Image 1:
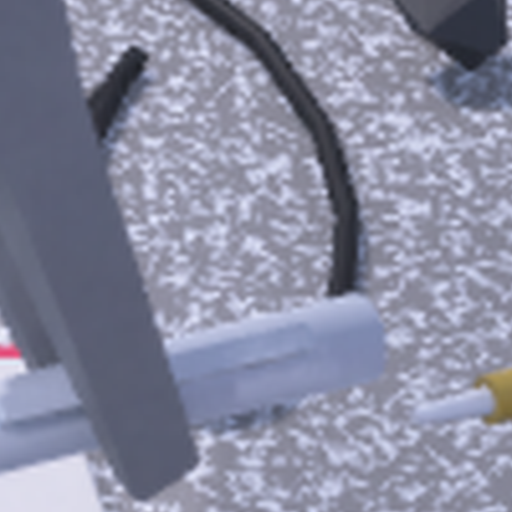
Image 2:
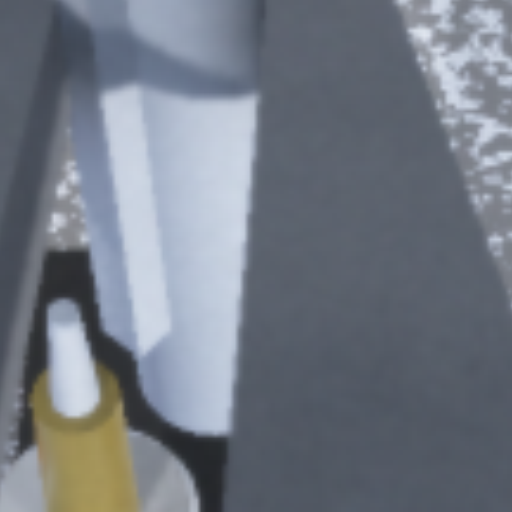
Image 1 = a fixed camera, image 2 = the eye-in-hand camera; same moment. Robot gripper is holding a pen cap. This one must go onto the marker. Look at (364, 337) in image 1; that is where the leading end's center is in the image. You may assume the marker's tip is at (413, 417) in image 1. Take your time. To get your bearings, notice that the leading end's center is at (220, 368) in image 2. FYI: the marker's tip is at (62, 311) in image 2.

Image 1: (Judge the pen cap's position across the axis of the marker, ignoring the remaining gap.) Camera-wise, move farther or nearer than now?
Nearer
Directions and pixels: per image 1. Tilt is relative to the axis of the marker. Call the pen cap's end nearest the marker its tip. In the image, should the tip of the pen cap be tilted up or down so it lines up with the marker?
down
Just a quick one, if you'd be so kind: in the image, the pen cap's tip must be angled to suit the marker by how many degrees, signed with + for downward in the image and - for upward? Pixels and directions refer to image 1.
+1.5°
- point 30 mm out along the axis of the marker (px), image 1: (170, 470)
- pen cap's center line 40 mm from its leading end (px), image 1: (41, 416)
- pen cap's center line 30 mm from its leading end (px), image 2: (181, 38)
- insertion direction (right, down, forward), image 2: [0.01, 0.67, 0.75]
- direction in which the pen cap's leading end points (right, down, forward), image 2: [0.03, 0.68, 0.73]
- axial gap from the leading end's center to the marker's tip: 0.001 m
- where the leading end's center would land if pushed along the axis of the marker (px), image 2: (221, 375)
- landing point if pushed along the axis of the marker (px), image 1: (370, 335)
